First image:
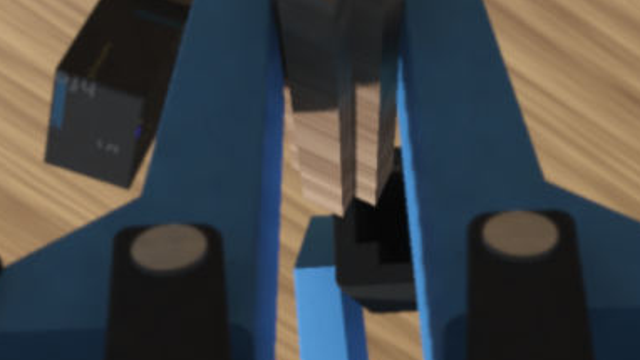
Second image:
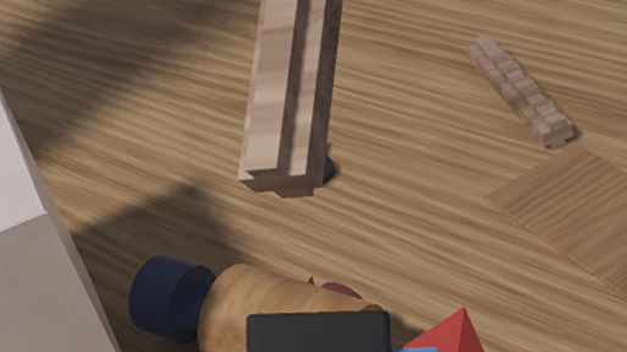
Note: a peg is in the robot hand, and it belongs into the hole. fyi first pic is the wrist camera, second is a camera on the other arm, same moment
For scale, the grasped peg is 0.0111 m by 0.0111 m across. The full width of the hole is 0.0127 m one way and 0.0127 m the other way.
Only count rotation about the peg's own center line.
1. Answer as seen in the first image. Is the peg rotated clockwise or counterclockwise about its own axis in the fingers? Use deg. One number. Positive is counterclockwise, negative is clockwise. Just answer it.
-27
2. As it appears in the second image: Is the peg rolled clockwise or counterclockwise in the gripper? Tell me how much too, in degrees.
27 degrees counterclockwise
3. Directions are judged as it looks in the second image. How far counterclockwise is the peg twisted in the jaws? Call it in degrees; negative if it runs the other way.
27
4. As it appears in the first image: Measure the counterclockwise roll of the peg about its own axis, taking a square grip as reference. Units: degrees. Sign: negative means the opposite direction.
-27
